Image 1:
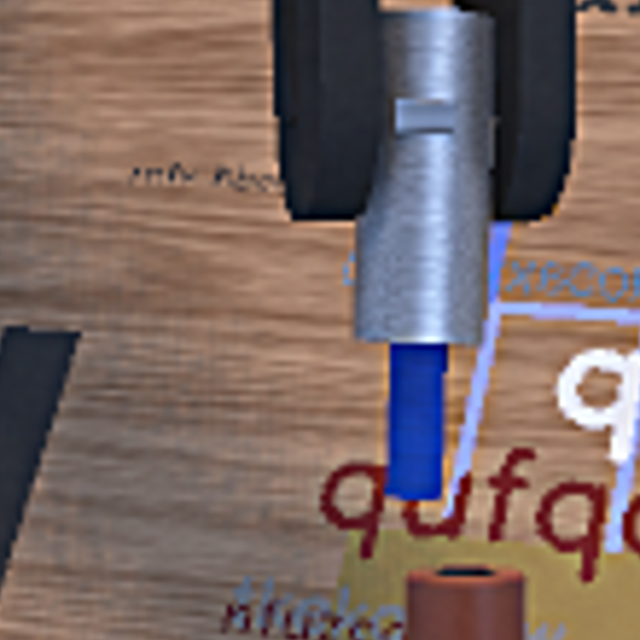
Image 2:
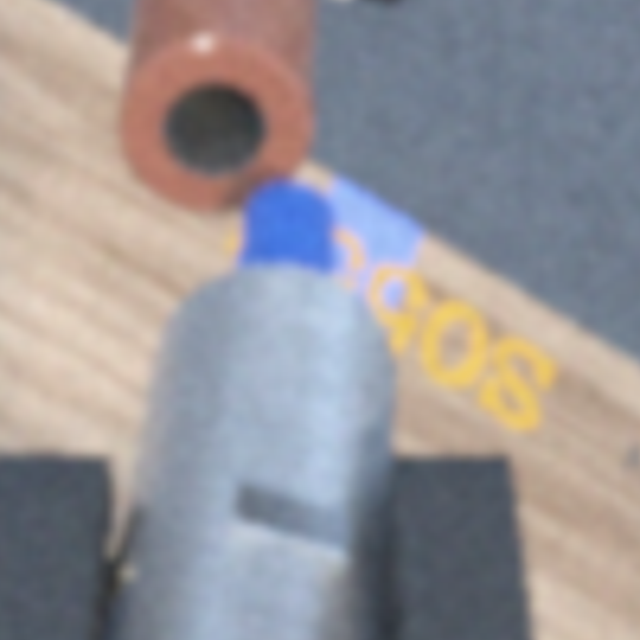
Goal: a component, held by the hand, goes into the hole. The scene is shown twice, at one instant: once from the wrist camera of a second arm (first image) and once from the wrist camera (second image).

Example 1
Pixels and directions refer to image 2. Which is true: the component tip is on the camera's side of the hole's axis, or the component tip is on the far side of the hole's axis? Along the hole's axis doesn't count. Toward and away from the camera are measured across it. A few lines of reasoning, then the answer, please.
Image 2: leading end at (290, 221), hole at (214, 129)
Image 1: leading end at (413, 497), hole at (465, 572)
Let g be the gap along the axis, d the offset away from image 2's camera, and s the offset to the right in image 2
s ≈ 4.2 mm
In image 2 it looks 4.2 mm out along the axis: 0.49 g + 0.87 d - 0.02 s = 4.2
In image 1 it looks 6.3 mm out along the axis: 0.99 g + 0.12 d - 0.03 s = 6.3
Solving: g = 6.3 mm, d = 1.4 mm
Final answer: Far side
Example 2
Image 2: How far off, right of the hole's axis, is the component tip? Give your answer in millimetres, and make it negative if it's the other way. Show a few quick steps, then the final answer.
Leading end at (290, 221), hole at (214, 129)
Gap along the axis ≈ 6.3 mm
Pushed straight in, it lands at (292, 156)
Its miss has a component of 79.4 px right
Scale that way ≈ 19.09 px/mm
Offset = 79.4 / 19.09 = 4.2 mm
Final answer: 4.2
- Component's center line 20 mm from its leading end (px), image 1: (421, 259)
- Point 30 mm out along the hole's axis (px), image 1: (465, 213)
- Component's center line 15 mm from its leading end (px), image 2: (271, 401)
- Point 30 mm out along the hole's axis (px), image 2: (182, 494)
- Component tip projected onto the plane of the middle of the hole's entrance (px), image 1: (413, 571)
